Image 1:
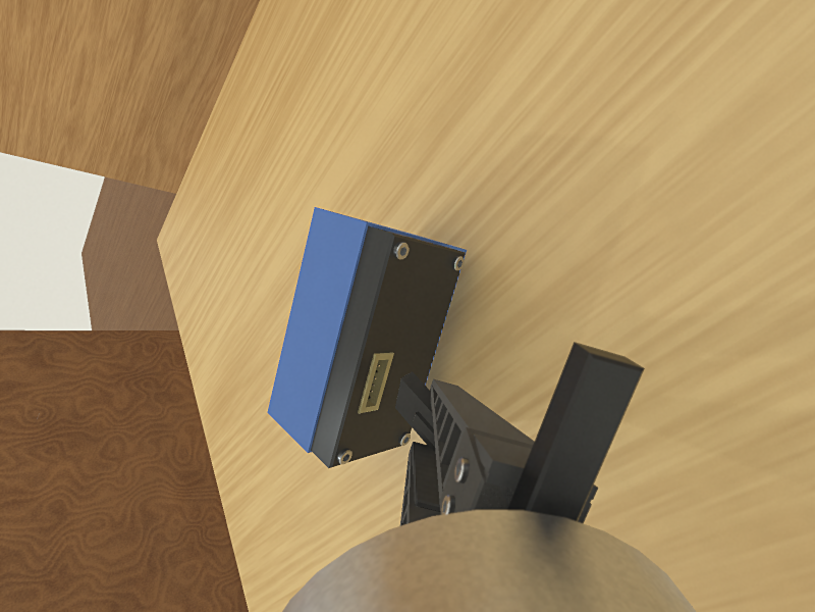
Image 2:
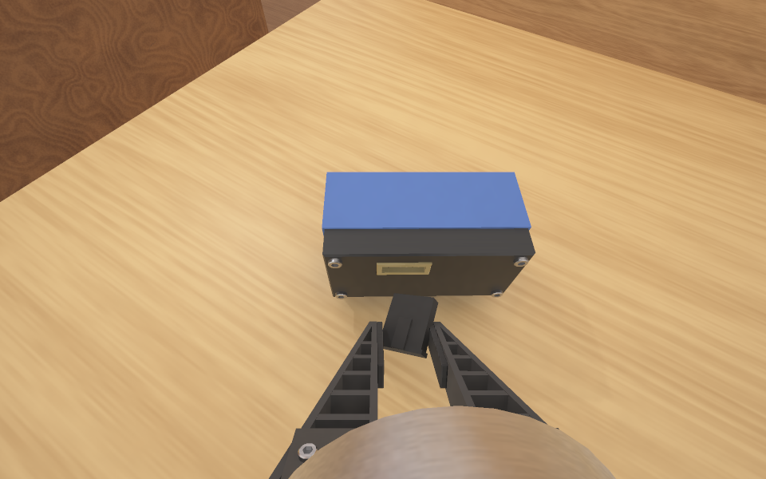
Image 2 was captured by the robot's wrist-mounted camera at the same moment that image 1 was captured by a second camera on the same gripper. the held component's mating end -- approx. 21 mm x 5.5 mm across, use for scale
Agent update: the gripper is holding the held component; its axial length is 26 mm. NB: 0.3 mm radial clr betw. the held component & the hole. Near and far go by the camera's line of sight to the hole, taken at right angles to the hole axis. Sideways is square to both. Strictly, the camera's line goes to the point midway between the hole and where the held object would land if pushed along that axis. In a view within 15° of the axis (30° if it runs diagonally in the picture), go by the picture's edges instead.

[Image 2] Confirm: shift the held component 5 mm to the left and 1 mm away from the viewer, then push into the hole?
No. Swing the held component's tail end 19 degrees to the right and 3 degrees toward the viewer, pivoting on its leading end. Twist it 30 degrees clockwise, as seen from its tail end. Then make that move, and guide it straight in.
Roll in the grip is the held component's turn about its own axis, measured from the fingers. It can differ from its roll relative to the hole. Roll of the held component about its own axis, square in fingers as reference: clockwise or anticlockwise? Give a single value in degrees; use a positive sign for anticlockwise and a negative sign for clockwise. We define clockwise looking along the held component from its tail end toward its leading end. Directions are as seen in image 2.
30
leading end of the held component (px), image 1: [402, 389]
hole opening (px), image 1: [377, 383]
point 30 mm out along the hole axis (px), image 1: [429, 418]
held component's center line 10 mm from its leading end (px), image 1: [419, 408]
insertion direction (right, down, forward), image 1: [-0.70, -0.33, 0.63]
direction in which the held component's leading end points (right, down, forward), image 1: [-0.64, -0.61, 0.47]
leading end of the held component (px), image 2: [415, 297]
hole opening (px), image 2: [403, 269]
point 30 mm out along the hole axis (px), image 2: [407, 329]
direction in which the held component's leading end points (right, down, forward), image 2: [0.30, -0.85, 0.44]
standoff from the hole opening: 15 mm
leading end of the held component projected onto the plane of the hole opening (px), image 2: [413, 268]
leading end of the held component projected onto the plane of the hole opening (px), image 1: [377, 373]
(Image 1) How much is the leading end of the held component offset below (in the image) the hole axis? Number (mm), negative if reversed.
-4
